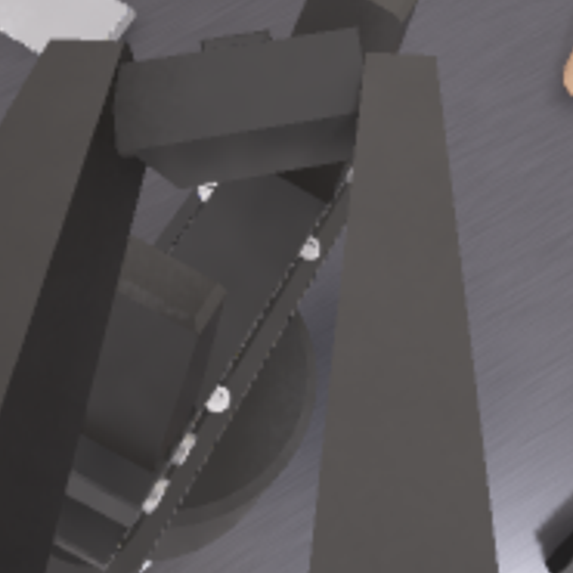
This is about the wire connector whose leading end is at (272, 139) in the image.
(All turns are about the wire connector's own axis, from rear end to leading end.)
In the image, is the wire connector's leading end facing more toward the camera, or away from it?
away
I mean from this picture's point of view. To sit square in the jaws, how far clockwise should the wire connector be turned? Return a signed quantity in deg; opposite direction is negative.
12
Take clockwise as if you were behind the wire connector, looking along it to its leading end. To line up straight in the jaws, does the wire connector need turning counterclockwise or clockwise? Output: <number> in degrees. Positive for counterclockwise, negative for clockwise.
-12
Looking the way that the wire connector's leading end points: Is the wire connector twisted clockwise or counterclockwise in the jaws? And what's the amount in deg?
12° counterclockwise
